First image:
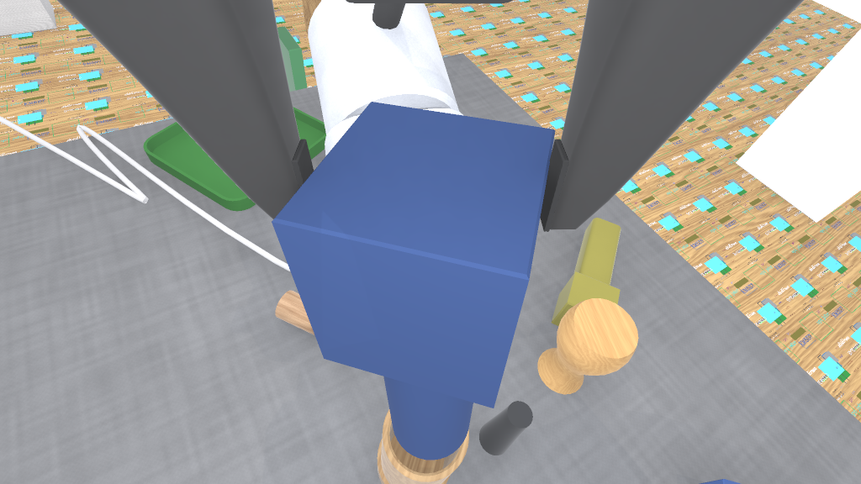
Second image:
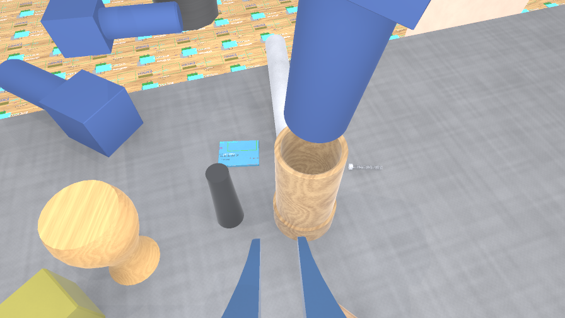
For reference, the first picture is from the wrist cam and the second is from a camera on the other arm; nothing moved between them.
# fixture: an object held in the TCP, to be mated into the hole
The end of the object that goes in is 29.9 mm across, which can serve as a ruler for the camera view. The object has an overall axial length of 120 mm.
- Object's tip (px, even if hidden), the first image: [430, 420]
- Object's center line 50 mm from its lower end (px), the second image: [342, 28]
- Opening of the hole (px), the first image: [426, 431]
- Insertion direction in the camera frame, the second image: [0.00, 0.57, 0.82]
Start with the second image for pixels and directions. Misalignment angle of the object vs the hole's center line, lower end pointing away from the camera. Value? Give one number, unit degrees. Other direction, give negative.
8
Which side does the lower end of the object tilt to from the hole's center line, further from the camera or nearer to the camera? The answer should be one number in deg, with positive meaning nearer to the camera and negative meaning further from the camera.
-8
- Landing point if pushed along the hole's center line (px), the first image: [425, 433]
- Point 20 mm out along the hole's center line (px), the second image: [314, 121]
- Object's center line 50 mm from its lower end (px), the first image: [430, 357]
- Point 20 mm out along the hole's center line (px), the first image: [431, 420]
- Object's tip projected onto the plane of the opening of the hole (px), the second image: [312, 146]
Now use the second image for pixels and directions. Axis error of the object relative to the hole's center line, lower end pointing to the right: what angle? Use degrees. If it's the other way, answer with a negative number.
-5
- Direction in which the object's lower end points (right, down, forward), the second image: [-0.07, 0.44, 0.89]
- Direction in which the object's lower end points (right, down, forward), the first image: [0.00, 0.69, 0.72]
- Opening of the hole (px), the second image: [311, 147]
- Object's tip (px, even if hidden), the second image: [315, 116]
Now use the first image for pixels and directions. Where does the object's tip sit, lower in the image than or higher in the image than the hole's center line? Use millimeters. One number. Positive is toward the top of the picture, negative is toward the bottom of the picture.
-0.5
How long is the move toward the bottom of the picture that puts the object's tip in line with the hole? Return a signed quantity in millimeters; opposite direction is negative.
-0.5
